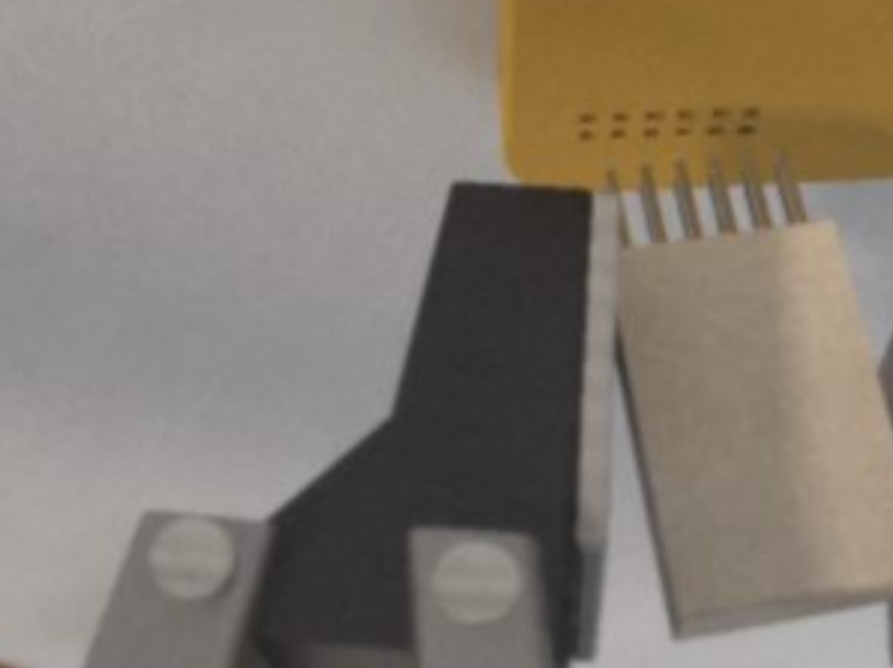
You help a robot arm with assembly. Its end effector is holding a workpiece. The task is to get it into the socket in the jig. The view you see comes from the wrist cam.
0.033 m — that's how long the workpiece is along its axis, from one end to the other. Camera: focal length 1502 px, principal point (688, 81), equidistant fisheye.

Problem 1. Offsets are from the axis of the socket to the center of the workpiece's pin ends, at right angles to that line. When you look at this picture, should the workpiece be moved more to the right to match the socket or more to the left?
left
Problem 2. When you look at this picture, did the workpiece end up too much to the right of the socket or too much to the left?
right
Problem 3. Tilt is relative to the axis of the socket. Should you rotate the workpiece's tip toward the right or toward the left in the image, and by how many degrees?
Toward the right, 5°
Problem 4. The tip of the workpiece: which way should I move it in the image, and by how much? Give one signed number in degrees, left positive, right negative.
-5°
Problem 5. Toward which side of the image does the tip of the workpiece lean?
Left
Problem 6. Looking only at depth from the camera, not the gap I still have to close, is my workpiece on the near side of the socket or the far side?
It's on the near side.
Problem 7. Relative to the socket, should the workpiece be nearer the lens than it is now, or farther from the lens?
Farther
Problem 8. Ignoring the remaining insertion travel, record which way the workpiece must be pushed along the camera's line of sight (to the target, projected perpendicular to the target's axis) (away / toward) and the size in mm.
Away, 4.4 mm
